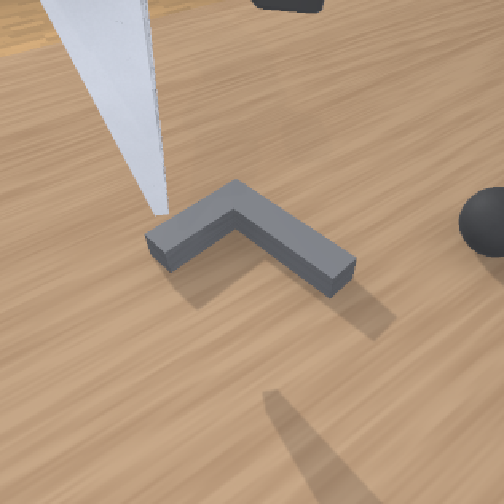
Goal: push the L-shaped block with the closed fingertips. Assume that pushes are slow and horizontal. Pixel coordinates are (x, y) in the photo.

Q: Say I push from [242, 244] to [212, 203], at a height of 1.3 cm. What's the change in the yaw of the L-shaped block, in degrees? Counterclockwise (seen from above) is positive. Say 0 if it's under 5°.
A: -11

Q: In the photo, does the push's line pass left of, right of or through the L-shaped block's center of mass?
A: Left of it

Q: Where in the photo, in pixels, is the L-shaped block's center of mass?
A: [249, 232]
